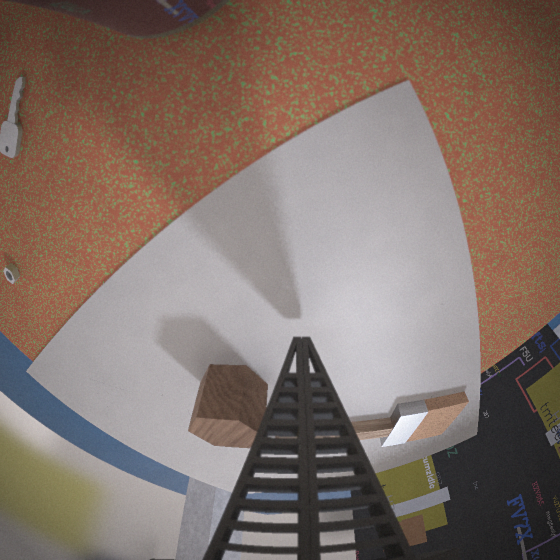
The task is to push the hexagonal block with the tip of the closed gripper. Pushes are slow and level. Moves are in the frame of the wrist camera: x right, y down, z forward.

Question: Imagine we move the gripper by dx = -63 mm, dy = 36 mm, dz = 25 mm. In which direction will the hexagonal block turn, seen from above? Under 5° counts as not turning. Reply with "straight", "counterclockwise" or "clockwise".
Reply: counterclockwise
